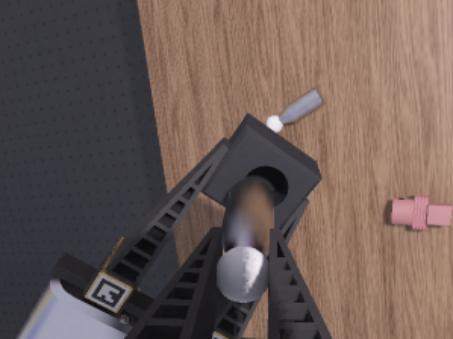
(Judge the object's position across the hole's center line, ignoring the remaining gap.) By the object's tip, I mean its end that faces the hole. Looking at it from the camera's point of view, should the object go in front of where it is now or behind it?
front
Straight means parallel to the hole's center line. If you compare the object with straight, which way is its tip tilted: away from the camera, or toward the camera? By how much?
Toward the camera, 2 degrees
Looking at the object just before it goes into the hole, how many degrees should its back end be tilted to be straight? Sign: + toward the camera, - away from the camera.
+2°
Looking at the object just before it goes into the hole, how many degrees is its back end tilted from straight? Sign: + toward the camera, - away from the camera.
-2°
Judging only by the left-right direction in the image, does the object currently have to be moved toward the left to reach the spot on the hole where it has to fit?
No
